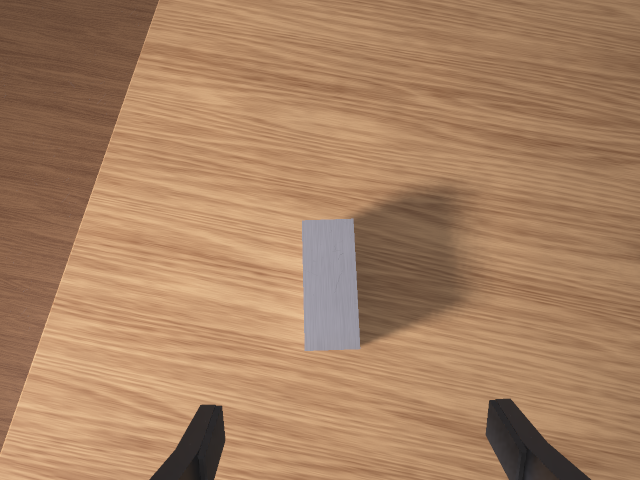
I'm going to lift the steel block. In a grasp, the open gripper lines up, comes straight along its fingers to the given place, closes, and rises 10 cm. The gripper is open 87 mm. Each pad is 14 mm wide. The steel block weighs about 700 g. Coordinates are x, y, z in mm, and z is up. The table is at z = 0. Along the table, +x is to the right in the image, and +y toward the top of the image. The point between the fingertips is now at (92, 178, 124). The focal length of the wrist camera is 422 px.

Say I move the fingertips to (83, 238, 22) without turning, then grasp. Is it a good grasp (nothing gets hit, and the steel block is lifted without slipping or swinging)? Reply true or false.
true
